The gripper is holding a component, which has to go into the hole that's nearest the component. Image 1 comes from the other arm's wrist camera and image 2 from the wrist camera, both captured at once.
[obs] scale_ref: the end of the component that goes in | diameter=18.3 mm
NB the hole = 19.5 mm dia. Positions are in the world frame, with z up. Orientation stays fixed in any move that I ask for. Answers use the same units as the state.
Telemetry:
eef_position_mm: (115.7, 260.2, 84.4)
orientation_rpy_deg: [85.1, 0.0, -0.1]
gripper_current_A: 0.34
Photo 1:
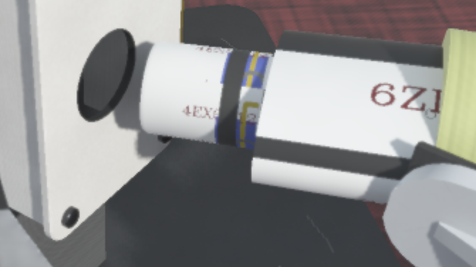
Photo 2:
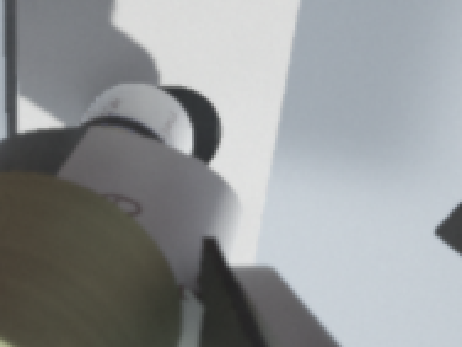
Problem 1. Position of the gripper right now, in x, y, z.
(115.7, 260.2, 84.4)
